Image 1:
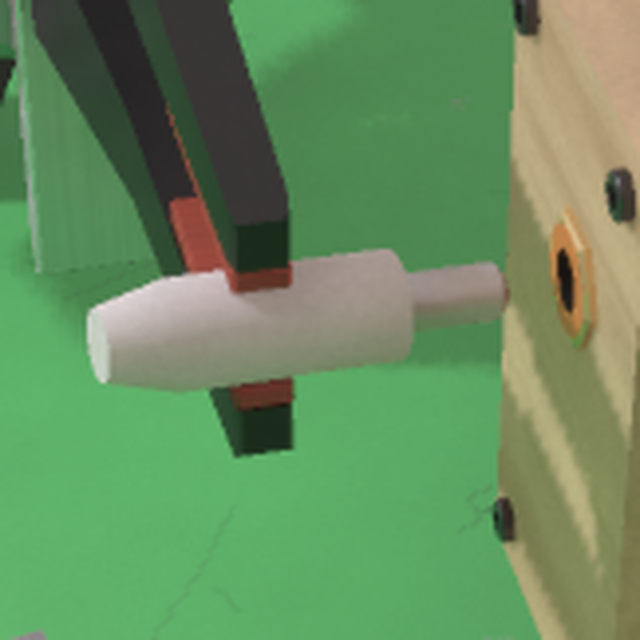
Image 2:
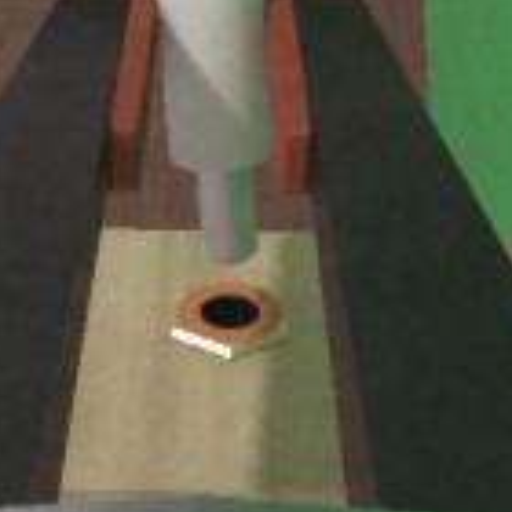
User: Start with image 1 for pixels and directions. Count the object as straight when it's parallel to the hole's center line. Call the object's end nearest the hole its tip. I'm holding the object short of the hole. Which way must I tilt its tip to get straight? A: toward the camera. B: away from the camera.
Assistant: A

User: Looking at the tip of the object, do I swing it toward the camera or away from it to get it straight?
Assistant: Toward

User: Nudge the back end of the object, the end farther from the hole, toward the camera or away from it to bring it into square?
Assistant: Away from it
